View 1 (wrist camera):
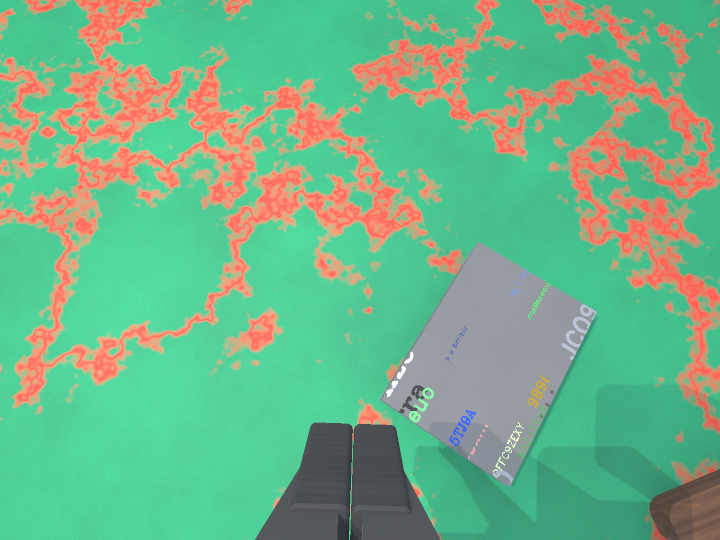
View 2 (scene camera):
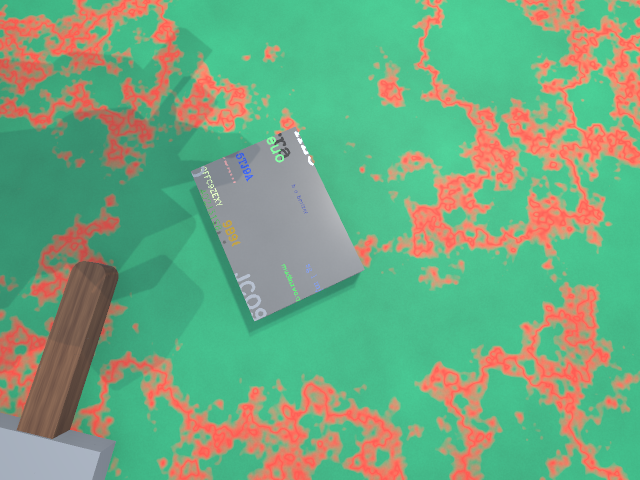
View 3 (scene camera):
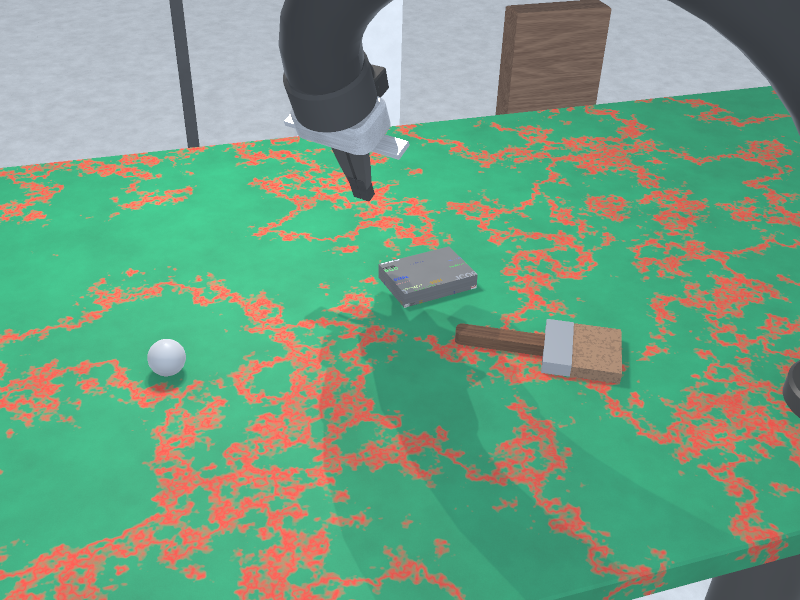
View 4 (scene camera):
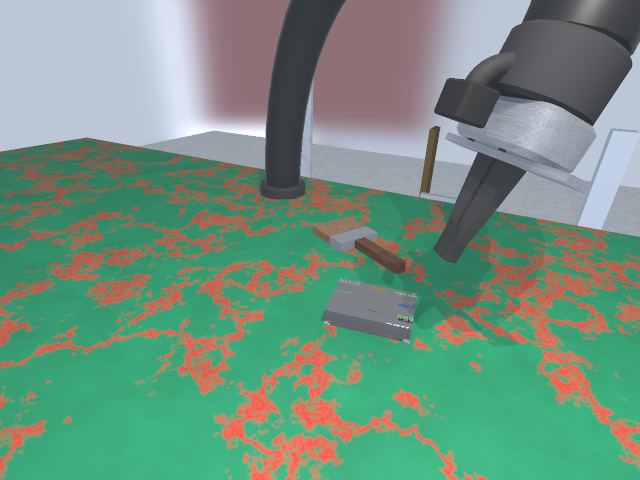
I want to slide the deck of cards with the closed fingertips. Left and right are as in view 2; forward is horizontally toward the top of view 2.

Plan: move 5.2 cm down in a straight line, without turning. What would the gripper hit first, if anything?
Nothing
